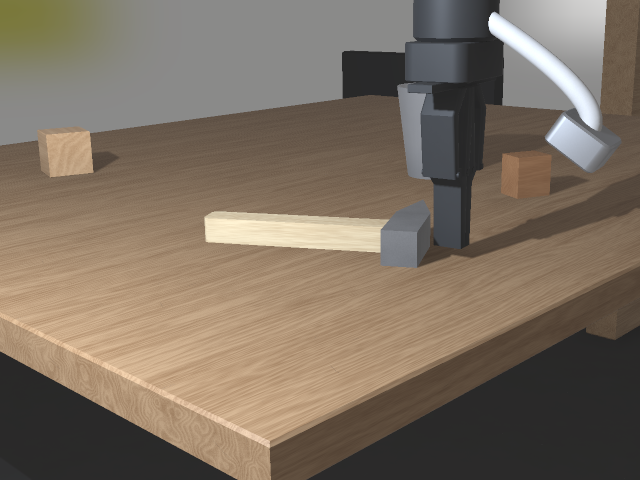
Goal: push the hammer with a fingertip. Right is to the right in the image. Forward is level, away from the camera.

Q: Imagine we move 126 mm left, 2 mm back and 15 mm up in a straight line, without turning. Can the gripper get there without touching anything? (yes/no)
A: no
